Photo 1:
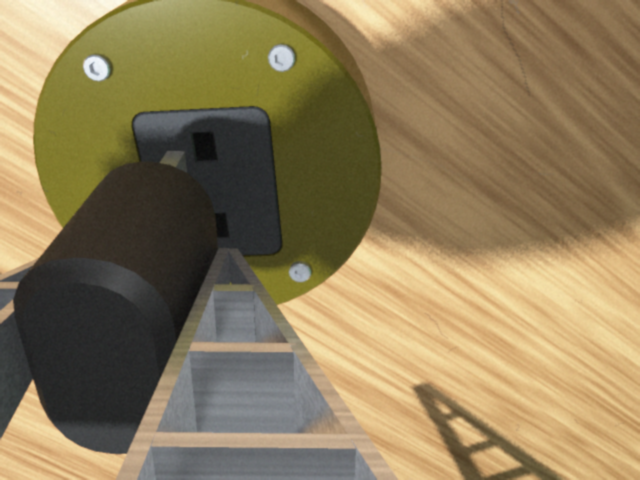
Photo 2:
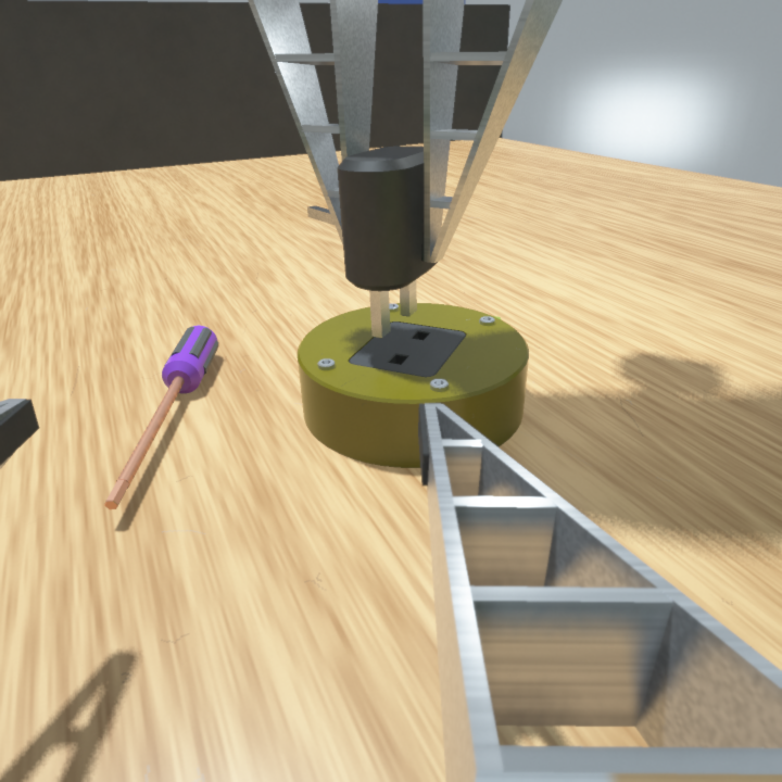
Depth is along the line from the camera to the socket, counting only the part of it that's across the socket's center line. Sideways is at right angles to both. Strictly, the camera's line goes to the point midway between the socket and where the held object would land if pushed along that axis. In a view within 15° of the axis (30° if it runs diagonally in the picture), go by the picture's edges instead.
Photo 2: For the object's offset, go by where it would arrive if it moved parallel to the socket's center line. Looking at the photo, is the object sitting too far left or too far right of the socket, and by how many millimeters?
Too far left, 5 mm
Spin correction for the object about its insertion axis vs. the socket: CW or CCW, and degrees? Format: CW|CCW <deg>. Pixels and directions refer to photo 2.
CCW 4
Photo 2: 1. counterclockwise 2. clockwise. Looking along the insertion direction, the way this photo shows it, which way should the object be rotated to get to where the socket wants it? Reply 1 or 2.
1
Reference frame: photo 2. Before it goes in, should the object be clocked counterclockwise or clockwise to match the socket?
counterclockwise
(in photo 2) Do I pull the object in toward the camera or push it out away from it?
Pull it in toward the camera, 2 mm.
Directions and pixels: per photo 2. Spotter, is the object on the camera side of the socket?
No
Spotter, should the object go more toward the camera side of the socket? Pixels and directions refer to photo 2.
Yes
